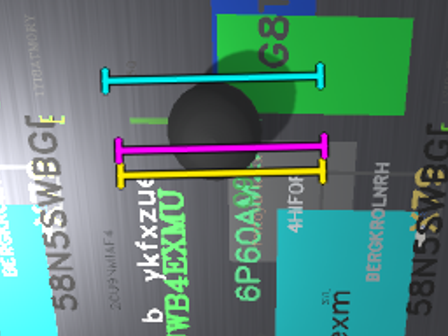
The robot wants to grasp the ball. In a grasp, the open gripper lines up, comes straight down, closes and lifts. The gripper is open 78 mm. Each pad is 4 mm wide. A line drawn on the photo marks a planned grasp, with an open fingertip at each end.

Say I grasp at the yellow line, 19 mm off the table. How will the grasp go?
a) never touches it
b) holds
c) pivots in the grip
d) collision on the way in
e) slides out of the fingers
e
